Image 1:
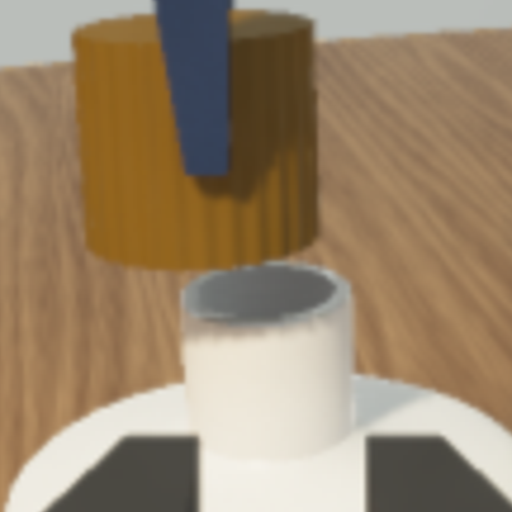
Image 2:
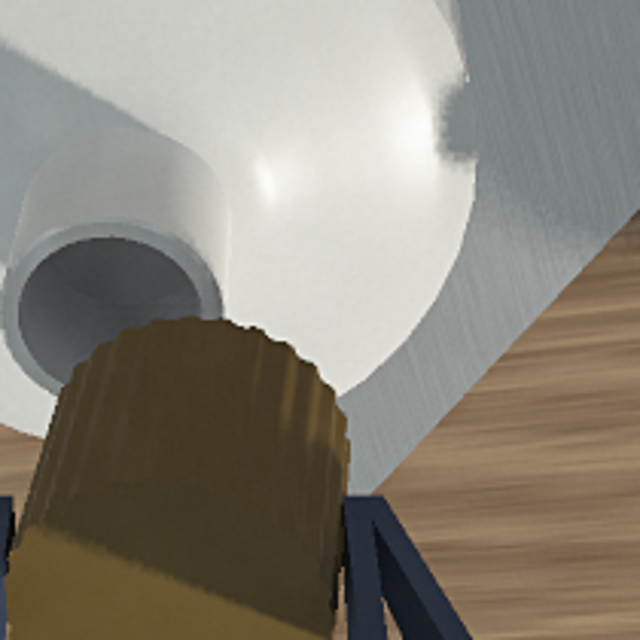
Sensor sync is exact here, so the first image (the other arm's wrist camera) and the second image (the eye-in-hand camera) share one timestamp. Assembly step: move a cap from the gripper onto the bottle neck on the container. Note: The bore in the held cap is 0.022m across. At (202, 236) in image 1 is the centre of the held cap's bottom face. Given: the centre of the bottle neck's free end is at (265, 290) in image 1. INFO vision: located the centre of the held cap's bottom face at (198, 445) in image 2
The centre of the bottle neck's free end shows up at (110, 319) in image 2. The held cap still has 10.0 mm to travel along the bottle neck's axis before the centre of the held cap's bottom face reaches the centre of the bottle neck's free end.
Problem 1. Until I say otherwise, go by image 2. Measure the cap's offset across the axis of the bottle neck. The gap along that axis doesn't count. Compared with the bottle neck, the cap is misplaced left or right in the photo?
Right

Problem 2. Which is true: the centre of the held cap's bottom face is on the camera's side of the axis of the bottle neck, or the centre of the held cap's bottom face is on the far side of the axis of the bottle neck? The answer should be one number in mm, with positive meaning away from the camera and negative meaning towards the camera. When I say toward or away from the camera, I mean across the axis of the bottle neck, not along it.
5

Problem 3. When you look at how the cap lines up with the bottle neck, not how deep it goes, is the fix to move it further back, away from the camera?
No

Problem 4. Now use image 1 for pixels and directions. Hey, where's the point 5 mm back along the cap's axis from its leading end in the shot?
(200, 192)

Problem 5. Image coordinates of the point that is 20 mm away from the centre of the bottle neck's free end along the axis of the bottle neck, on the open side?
(257, 126)

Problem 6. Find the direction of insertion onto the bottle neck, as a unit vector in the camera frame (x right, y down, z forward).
[0.06, 0.94, 0.34]

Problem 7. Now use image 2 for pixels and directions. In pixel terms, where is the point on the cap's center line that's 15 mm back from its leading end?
(178, 549)

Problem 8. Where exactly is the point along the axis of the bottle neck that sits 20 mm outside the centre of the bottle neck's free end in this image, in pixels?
(88, 448)

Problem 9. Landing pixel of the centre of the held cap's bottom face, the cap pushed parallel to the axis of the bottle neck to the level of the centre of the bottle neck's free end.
(204, 382)

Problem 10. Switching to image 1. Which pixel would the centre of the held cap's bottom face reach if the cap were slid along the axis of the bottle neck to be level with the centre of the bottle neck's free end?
(207, 320)
